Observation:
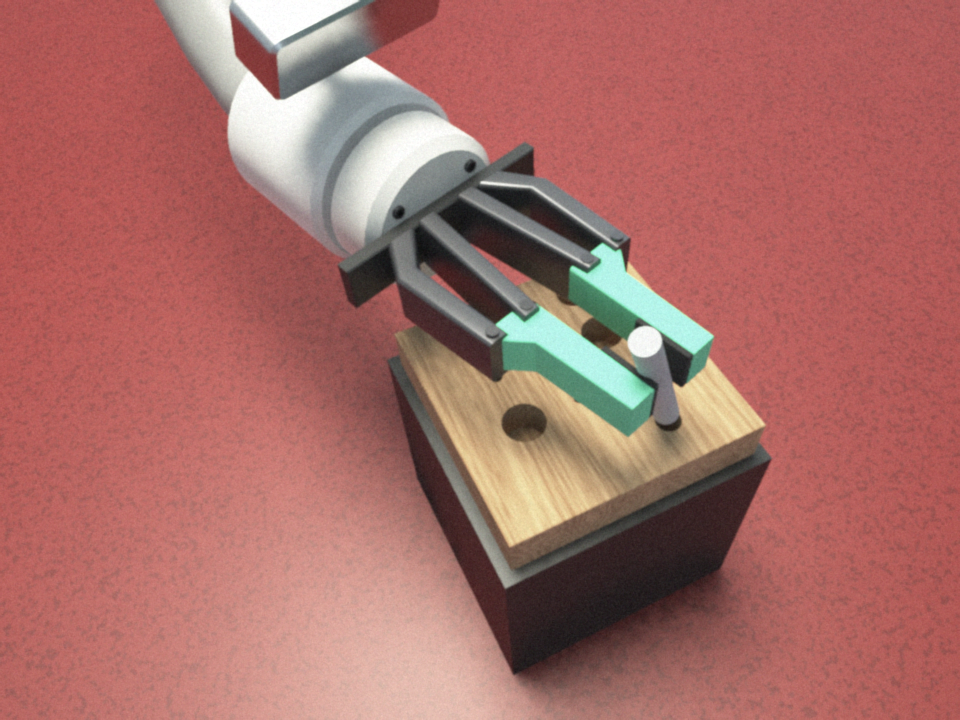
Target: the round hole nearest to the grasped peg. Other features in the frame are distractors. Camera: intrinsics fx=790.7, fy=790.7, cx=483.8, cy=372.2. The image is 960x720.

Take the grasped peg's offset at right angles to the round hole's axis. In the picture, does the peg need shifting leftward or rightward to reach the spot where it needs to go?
It needs shifting rightward.

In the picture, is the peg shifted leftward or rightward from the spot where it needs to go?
It's shifted leftward.

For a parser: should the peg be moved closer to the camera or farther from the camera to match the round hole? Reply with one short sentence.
It should be moved farther from the camera.

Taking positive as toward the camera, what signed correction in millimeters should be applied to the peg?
-2.8 mm

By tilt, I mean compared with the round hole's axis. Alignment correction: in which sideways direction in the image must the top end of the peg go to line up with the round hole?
Right

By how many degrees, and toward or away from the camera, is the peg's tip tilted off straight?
18 degrees, away from the camera.

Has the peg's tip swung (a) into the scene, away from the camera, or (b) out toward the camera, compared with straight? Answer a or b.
a
